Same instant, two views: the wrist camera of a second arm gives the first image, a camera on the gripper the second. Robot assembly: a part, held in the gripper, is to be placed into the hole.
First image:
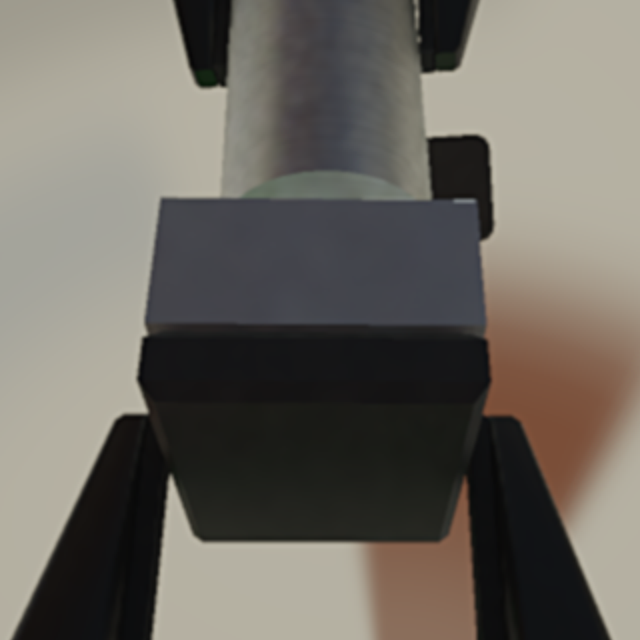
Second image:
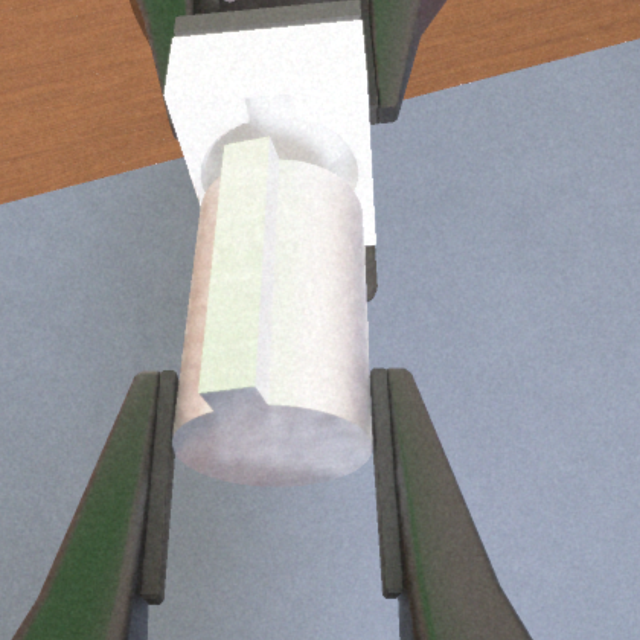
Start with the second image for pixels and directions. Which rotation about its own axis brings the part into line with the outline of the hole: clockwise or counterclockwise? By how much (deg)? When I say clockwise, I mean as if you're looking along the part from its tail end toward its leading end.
clockwise, 9°
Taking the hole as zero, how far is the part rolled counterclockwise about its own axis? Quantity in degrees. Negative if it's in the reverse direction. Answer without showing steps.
+9
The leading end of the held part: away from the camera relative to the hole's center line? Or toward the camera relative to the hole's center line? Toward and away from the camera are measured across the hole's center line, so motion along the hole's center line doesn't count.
toward
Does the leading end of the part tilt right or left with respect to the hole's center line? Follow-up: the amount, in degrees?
right, 1°
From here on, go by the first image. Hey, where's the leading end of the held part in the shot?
[326, 240]
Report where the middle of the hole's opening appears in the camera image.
[321, 304]
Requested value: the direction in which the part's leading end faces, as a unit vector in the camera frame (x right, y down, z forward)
[0.03, 0.85, -0.52]
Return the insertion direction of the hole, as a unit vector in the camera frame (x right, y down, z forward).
[0.01, 0.85, -0.53]
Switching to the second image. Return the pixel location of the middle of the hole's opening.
[282, 180]
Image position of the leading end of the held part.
[282, 218]
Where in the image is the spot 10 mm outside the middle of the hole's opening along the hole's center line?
[281, 220]
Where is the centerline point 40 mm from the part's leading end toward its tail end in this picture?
[273, 424]
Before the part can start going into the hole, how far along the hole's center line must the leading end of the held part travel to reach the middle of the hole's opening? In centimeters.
1.16 cm
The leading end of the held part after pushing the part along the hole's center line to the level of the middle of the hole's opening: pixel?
[282, 171]
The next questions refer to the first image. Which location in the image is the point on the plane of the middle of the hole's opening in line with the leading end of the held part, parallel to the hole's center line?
[325, 314]
